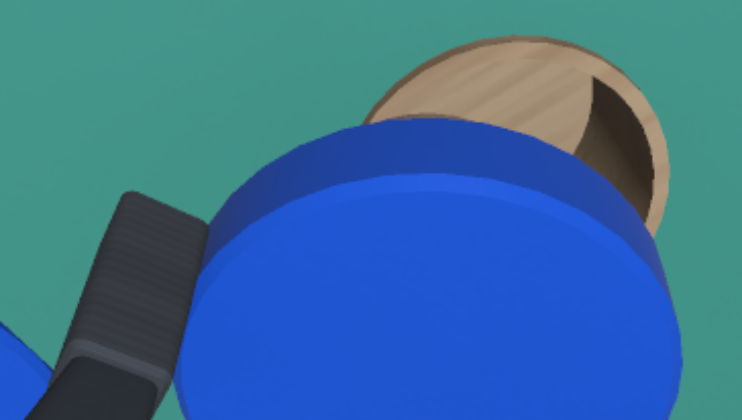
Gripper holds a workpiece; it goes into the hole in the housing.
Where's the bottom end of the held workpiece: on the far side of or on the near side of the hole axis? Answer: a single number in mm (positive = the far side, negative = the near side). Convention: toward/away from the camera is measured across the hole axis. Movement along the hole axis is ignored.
-3.1

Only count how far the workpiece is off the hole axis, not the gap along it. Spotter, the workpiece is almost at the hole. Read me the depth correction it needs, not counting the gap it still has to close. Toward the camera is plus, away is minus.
-3.1 mm

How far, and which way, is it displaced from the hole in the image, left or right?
9.0 mm left

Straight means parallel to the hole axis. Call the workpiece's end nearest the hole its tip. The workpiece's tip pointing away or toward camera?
toward

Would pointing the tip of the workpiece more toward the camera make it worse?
Yes

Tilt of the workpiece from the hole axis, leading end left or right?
right

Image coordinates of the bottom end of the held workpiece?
(426, 219)

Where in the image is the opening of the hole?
(506, 204)

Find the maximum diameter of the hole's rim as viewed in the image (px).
304 px

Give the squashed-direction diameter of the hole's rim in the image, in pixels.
259 px

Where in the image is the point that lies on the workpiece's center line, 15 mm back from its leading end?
(426, 307)

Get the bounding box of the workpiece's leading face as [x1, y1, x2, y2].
[307, 113, 546, 311]

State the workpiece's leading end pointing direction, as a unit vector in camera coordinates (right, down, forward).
[0.01, -0.69, 0.73]

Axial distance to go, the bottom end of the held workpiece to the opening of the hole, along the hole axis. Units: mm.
2.4 mm

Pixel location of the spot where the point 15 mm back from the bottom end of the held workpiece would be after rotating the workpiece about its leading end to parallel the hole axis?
(447, 295)

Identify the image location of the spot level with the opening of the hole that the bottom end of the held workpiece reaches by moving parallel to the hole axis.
(423, 209)

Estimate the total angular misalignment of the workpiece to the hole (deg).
9.7°

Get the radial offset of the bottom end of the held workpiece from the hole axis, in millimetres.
9.5 mm
